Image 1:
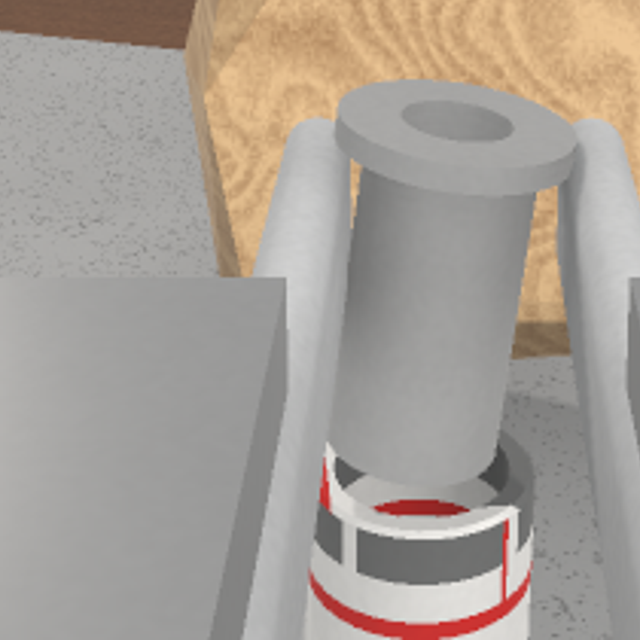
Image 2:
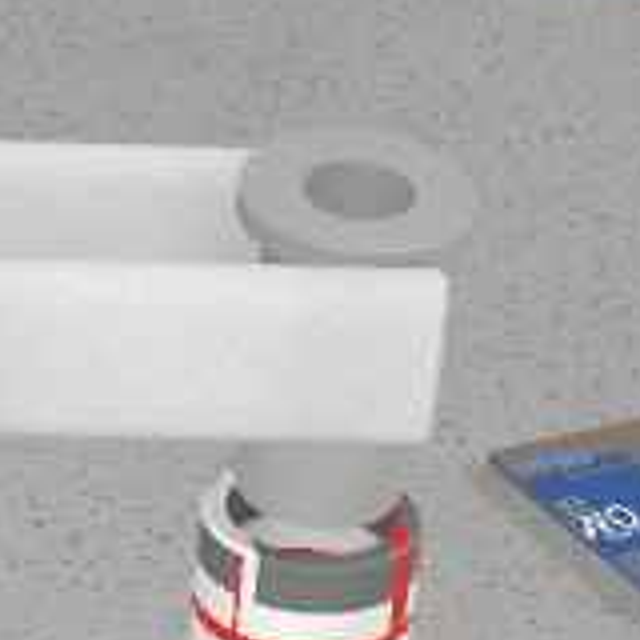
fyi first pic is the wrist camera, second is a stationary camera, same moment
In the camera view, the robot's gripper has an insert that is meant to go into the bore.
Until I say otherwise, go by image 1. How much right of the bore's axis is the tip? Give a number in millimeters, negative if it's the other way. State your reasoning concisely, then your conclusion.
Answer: Tip at (410, 437), bore at (422, 466)
Gap along the axis ≈ 2.2 mm
Pushed straight in, it lands at (410, 463)
Its miss has a component of 11.9 px left
Scale that way ≈ 13.36 px/mm
Offset = 11.9 / 13.36 = 0.9 mm
Answer: -0.9
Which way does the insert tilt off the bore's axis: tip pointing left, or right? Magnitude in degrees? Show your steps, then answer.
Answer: Tip at (410, 437)
20 mm back along its center line: (447, 188)
If it were straight, that would be at (417, 187)
The difference has a component of 30.4 px right
At about 13.9 px/mm, that's 30.4 / 13.9 = 2.2 mm
Its top leans asin(2.2 / 20) = 6° that way, so its tip points left
Answer: 6° left
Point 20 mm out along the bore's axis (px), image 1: (429, 217)
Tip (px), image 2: (317, 479)
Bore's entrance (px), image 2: (311, 510)
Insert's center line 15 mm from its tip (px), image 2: (341, 311)
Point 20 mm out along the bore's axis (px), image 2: (336, 270)
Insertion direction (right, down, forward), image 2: [-0.05, 0.81, 0.59]
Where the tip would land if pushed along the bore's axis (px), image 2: (314, 504)
